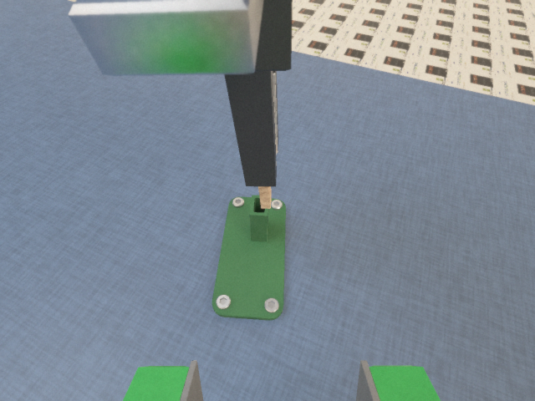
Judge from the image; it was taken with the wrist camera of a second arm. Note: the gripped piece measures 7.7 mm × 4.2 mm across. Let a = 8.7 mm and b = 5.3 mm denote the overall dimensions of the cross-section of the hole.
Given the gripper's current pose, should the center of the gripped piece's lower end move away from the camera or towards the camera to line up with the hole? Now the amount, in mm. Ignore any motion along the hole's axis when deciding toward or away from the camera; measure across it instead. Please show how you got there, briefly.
Leading end at (266, 201), hole at (259, 205)
Gap along the axis ≈ 9.1 mm
Pushed straight in, it lands at (265, 213)
Its miss has a component of 8.3 px towards the camera
Scale that way ≈ 1.72 px/mm
Offset = 8.3 / 1.72 = 4.8 mm
Answer: 4.8 mm away
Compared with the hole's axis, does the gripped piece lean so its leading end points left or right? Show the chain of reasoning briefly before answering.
Leading end at (266, 201)
10 mm back along its center line: (265, 188)
If it were straight, that would be at (266, 186)
The difference has a component of 1.7 px left
At about 2.41 px/mm, that's 1.7 / 2.41 = 0.7 mm
Its top leans asin(0.7 / 10) = 4° that way, so its leading end points right
Answer: right
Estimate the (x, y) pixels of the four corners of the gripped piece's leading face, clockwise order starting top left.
(262, 194), (271, 194), (270, 209), (260, 208)
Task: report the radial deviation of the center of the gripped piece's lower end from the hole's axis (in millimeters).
5.7
